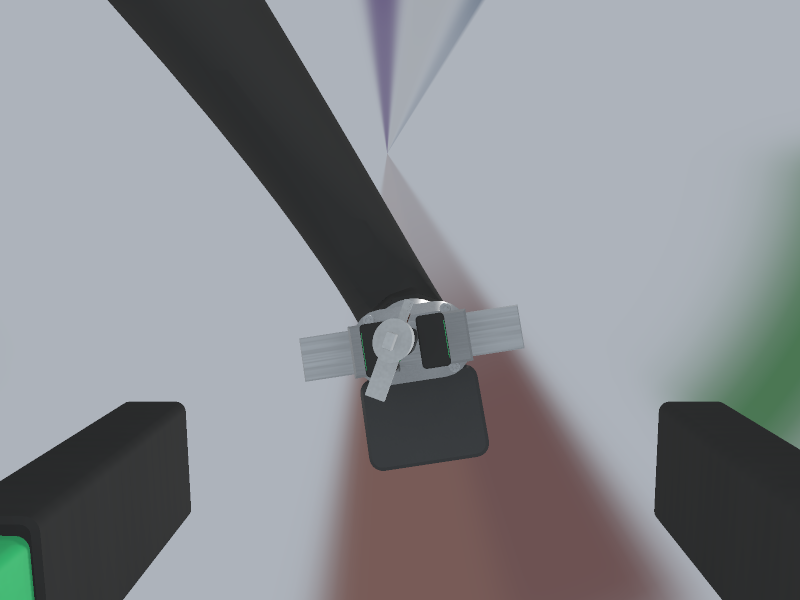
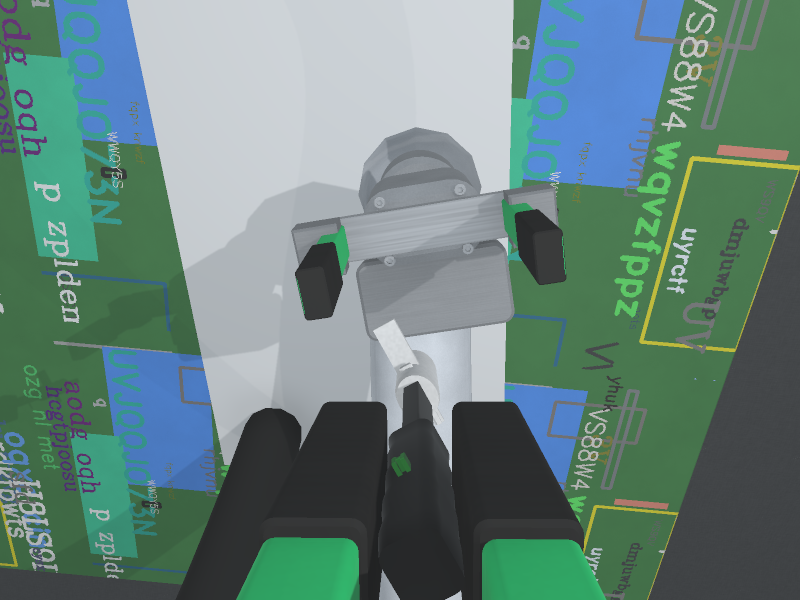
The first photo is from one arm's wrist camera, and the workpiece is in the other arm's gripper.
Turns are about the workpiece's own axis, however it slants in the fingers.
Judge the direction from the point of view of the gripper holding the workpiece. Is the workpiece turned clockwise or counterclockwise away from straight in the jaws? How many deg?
28° counterclockwise

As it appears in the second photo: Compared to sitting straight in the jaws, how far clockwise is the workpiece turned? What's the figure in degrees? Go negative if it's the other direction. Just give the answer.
-28
